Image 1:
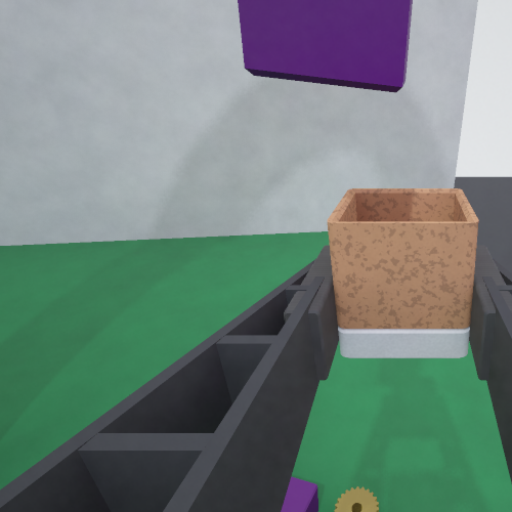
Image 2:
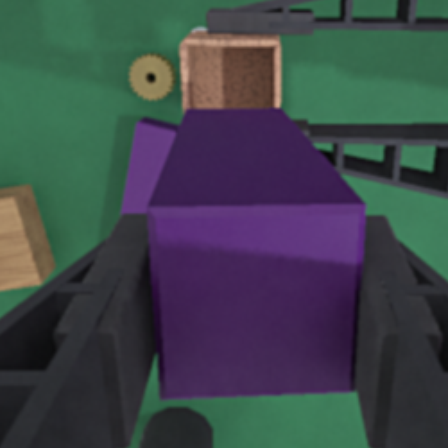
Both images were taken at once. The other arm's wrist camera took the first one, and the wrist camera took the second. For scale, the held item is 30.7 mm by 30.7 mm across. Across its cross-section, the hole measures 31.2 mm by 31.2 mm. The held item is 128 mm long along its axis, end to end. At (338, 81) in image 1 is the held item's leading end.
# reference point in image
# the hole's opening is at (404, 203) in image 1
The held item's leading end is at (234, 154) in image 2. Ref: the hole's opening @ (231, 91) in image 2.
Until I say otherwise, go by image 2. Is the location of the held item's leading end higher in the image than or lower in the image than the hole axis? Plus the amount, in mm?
15 mm lower
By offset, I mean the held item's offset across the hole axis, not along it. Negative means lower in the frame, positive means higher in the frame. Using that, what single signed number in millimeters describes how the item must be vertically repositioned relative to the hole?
+15 mm
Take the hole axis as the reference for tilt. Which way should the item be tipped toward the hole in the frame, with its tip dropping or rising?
rising
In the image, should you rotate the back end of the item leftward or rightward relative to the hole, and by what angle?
Leftward, 4°
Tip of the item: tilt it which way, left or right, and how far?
4° to the right
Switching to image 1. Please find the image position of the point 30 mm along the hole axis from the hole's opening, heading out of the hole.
(403, 79)
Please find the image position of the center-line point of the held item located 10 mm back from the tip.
(338, 30)
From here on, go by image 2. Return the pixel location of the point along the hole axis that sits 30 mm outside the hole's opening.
(226, 109)
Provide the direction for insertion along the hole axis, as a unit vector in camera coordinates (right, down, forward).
[-0.01, -0.44, 0.90]
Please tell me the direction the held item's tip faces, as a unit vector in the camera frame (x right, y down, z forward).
[-0.08, -0.35, 0.93]
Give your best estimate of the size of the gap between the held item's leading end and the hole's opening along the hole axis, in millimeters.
30
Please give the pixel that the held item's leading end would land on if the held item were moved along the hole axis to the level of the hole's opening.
(238, 132)
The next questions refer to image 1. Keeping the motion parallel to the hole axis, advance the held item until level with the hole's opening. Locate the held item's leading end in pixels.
(347, 205)
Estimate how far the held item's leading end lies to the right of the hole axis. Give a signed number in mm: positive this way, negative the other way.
-15
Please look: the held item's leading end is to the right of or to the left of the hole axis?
Left
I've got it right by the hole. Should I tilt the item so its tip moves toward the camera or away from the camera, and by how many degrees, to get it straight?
Tip toward the camera, 5°
